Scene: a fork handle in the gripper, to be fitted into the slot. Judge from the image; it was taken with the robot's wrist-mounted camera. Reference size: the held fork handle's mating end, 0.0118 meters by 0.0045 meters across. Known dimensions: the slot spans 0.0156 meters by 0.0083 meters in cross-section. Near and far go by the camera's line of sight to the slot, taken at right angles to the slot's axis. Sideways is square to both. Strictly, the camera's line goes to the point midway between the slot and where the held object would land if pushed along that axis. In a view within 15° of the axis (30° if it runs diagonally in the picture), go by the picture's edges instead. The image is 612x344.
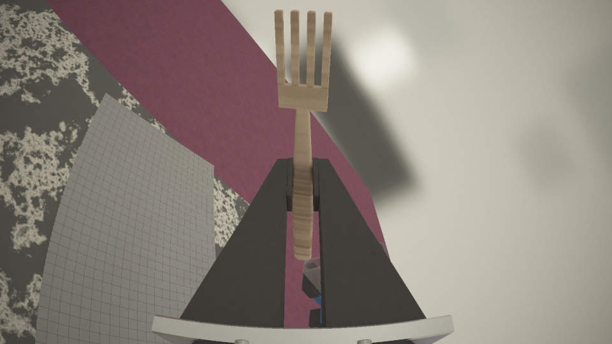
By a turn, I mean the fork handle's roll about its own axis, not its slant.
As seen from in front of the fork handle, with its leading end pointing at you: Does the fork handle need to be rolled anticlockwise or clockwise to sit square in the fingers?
clockwise
